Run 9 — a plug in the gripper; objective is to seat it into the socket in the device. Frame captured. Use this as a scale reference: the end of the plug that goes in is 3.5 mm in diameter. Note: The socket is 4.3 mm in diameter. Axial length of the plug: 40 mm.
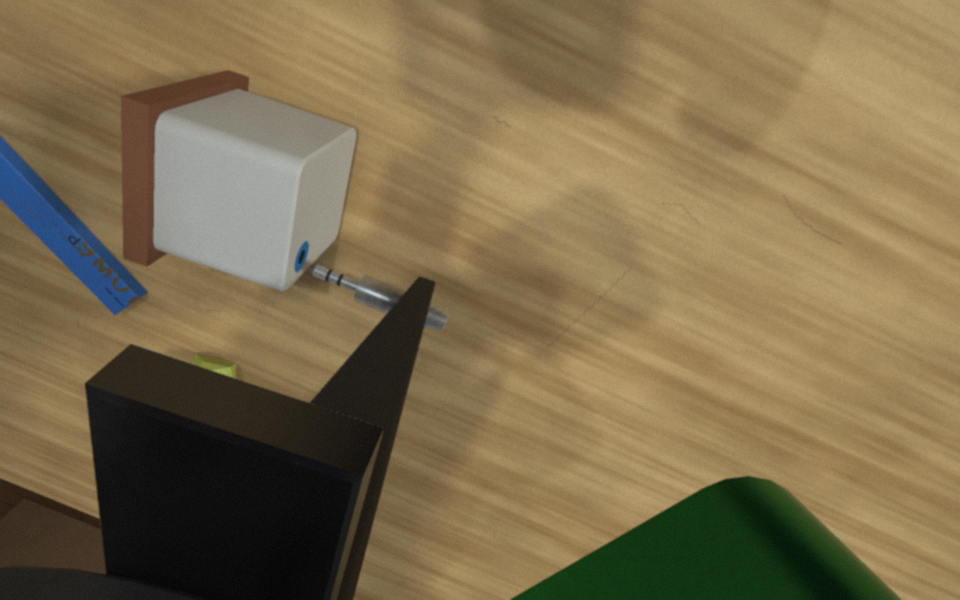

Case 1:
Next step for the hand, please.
Tilt the plug's tail end 3 degrees toward the top of the picture, pivoting on its tip. Move the plug 2.3 mm toward the top of the picture and 1.1 mm nearer to the camera. Then slide it straight in.
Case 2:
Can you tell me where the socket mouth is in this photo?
(301, 256)
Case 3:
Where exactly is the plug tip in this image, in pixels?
(314, 269)
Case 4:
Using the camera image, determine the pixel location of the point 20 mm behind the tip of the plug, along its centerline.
(379, 295)
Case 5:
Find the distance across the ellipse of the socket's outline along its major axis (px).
15
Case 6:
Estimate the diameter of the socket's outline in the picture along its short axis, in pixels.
5
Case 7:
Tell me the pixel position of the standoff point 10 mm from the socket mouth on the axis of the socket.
(335, 268)
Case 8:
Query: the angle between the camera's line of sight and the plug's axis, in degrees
74
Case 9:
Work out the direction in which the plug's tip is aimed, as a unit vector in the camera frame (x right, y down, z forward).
[-0.93, -0.37, 0.00]
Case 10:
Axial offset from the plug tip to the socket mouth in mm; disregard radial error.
4.2 mm
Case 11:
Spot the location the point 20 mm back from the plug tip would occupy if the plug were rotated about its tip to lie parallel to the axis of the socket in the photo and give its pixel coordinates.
(381, 292)
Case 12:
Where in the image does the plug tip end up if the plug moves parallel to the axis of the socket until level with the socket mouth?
(300, 264)
